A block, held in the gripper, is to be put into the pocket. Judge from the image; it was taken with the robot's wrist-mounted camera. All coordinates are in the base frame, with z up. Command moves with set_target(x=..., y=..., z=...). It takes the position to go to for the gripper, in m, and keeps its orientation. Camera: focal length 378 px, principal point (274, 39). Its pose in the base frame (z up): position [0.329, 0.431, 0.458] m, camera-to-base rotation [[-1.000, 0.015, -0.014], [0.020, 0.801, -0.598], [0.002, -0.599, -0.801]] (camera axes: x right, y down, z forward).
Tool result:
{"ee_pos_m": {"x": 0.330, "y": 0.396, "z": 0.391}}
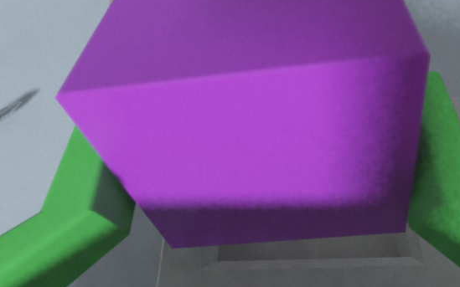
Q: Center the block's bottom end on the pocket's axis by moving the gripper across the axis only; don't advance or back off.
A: set_target(x=0.323, y=0.396, z=0.391)
